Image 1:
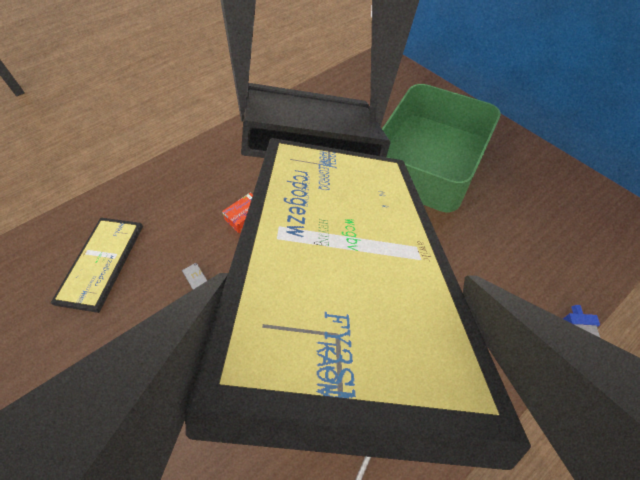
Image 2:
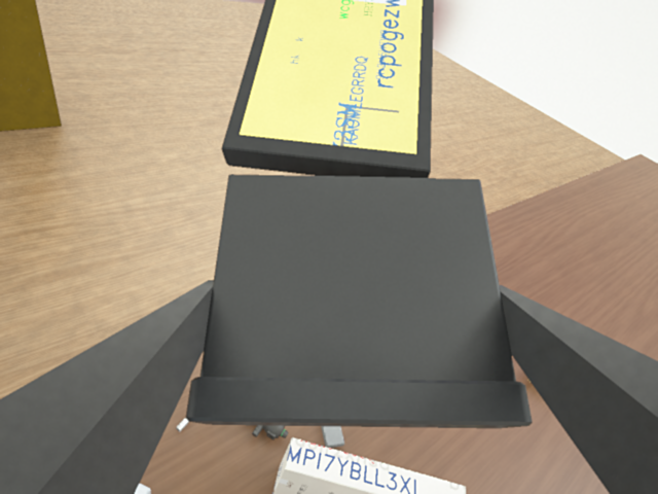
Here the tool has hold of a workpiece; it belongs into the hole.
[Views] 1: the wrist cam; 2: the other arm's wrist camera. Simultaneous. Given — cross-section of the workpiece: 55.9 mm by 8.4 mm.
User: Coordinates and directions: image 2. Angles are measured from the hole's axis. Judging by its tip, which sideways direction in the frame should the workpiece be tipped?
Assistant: Right
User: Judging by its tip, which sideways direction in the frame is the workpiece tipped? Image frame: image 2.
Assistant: Left
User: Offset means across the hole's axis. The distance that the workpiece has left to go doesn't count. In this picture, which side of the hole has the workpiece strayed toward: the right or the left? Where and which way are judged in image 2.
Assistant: It has strayed toward the left.
